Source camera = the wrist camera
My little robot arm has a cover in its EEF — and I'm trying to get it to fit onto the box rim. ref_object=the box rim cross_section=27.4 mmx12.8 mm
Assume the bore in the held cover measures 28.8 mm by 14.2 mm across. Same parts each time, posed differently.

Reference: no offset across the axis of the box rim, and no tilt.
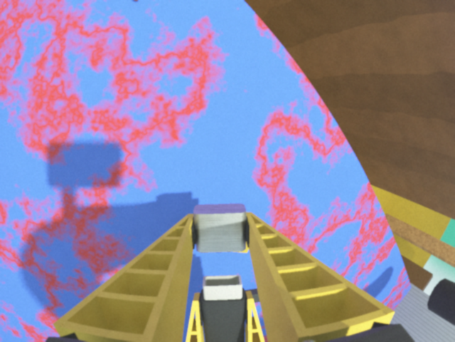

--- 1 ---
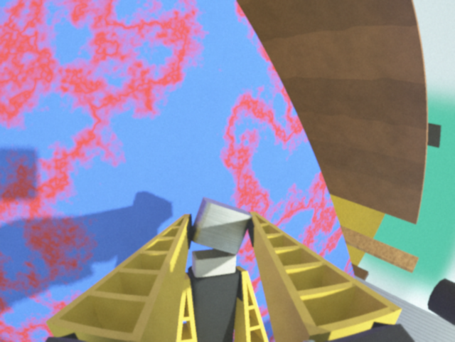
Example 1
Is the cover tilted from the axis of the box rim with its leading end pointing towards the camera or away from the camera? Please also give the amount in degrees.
Towards, 8°
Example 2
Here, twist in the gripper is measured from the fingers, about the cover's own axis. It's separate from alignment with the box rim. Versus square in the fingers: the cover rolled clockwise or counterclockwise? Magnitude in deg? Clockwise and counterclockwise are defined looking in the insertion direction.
Counterclockwise, 10°
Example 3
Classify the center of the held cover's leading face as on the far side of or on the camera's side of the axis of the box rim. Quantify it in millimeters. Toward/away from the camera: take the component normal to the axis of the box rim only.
Far side, 2 mm
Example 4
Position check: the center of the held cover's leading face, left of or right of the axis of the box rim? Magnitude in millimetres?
0 mm
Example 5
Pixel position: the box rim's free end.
(213,253)
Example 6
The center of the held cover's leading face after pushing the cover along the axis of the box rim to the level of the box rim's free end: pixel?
(213,251)
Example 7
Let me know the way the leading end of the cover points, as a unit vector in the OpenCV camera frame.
[-0.35, 0.94, 0.00]

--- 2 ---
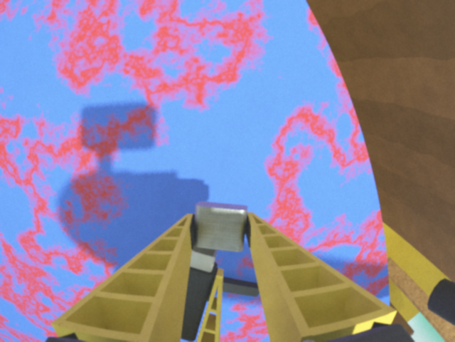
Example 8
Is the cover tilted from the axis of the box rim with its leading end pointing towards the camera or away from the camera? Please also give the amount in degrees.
Towards, 10°
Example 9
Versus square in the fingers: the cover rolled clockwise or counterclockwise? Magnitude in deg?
Clockwise, 8°
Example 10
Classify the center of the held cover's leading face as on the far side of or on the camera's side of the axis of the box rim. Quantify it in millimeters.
Camera's side, 5 mm
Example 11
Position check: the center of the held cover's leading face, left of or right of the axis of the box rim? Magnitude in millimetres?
Right, 14 mm
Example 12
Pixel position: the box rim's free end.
(197,247)
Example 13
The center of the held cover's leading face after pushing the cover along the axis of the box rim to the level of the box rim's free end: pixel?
(216,256)
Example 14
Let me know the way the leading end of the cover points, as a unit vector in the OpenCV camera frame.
[-0.08, 1.00, 0.05]

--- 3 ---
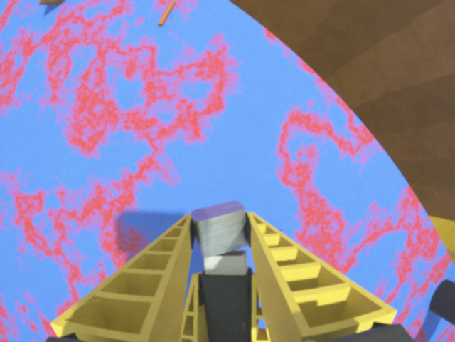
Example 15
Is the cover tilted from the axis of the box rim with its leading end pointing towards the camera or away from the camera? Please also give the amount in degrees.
Away, 18°
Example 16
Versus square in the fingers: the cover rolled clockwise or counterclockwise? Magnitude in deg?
Counterclockwise, 15°
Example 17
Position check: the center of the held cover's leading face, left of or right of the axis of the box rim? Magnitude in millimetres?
Left, 1 mm
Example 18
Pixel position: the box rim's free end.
(225,253)
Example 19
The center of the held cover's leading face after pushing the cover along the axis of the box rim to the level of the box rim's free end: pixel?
(223,252)
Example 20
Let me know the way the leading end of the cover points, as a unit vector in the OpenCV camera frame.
[0.14, 0.95, 0.27]

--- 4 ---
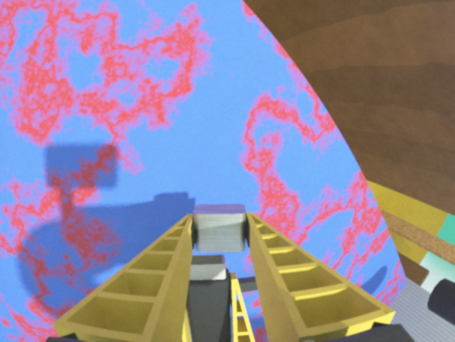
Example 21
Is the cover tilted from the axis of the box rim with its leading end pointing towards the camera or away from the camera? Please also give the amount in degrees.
0°
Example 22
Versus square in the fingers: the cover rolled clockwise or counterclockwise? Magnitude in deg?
Clockwise, 4°
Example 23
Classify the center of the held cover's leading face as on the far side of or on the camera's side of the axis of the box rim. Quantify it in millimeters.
Camera's side, 4 mm
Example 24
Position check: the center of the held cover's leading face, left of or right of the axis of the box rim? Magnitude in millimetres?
Right, 11 mm
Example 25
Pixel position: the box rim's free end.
(205,259)
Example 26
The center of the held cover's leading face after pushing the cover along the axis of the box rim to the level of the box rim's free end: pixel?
(221,261)
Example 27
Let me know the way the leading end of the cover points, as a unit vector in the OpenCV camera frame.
[0.02, 0.98, 0.21]

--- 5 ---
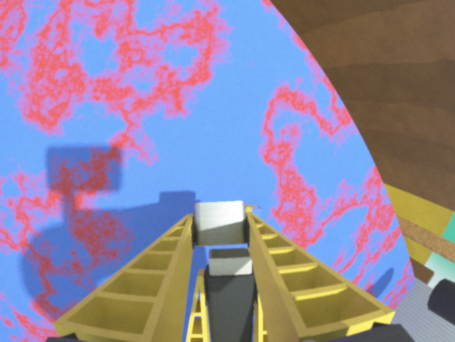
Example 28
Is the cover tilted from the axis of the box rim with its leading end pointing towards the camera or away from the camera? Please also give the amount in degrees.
Towards, 20°
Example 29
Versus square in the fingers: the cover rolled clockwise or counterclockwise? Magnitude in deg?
Counterclockwise, 3°
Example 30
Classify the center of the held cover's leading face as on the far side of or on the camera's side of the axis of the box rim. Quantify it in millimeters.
Far side, 1 mm
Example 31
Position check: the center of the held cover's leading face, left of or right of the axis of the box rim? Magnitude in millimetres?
Left, 6 mm
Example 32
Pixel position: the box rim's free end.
(229,253)
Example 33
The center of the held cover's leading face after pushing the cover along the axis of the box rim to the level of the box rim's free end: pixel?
(221,252)
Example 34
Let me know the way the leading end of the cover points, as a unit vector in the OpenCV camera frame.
[0.04, 0.99, -0.14]
